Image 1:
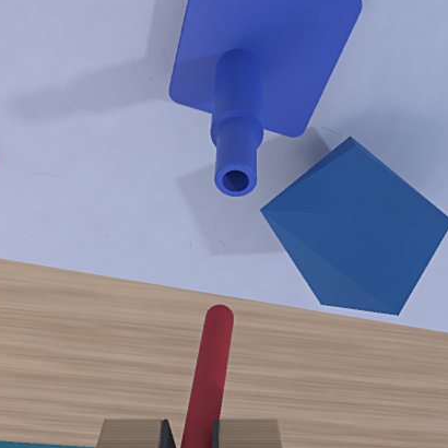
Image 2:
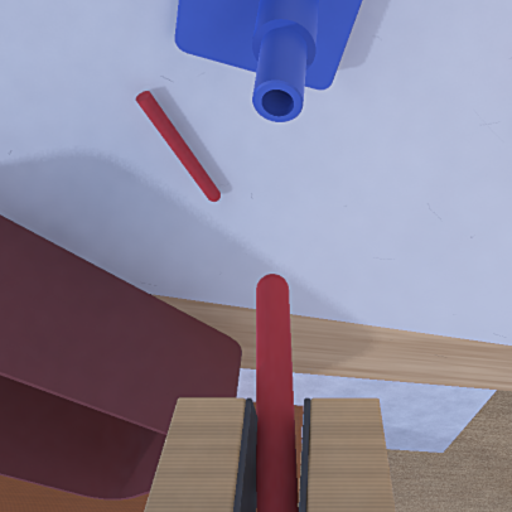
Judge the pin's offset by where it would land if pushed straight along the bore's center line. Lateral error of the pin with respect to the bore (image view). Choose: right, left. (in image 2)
Right

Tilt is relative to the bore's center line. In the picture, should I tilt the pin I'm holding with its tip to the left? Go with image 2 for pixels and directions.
No

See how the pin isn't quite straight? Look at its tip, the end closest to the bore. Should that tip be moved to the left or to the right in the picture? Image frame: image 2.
Right

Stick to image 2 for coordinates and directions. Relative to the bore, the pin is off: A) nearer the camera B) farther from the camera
B

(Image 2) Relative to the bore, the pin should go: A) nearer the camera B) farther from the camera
A
